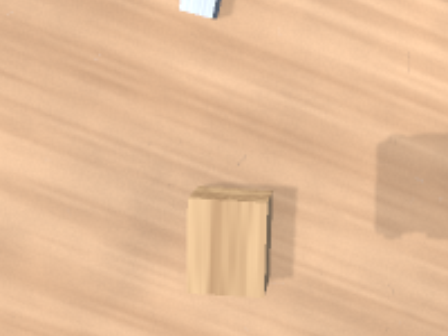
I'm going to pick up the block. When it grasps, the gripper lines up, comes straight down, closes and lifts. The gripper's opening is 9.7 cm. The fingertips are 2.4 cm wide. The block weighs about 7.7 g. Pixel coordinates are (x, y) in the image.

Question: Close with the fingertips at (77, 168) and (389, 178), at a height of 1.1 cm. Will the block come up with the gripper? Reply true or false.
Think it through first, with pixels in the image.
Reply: Way in: clear.
The fingers overlap it by 0.6 cm from their tips.
Width at the pads: 2.3 cm
Once gripped, the pads press on it head-on.
Weight: about 7.7 g
Center of mass: (230, 241), 1.4 cm horizontally from the middle of where it's gripped
The pads can hold that.
Answer: true
